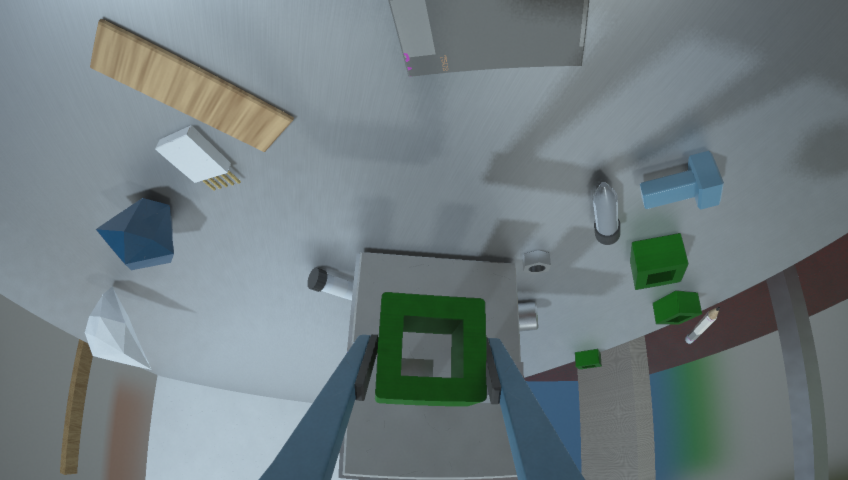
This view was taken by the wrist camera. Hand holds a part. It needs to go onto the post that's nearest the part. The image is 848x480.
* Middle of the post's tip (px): [416, 375]
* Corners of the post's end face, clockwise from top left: [400, 357], [433, 359], [432, 392], [398, 390]
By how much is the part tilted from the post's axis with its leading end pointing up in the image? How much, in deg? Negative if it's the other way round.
0
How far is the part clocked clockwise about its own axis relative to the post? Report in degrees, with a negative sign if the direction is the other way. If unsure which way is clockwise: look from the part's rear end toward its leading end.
0
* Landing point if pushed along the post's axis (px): [416, 371]
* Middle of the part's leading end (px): [424, 358]
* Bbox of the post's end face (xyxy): [398, 357, 433, 392]
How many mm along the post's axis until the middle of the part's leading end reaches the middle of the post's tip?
Can't tell exactly when looking along the axis: roughly 15 to 30 mm. A look from the side would help.
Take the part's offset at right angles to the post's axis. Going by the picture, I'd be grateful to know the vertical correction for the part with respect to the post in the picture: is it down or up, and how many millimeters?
Down, 1.4 mm
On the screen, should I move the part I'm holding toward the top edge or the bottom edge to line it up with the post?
bottom
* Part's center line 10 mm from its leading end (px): [429, 351]
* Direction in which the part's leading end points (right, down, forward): [-0.12, 0.46, 0.88]
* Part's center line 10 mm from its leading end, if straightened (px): [429, 351]
